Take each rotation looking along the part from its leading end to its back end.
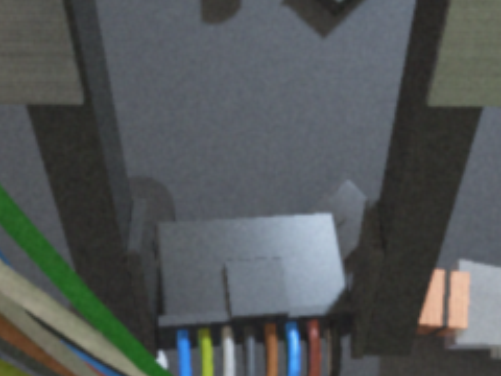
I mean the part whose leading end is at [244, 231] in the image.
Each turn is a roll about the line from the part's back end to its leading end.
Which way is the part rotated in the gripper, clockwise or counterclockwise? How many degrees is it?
counterclockwise, 5 degrees

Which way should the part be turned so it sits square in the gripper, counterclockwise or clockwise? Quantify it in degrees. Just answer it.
clockwise, 5 degrees
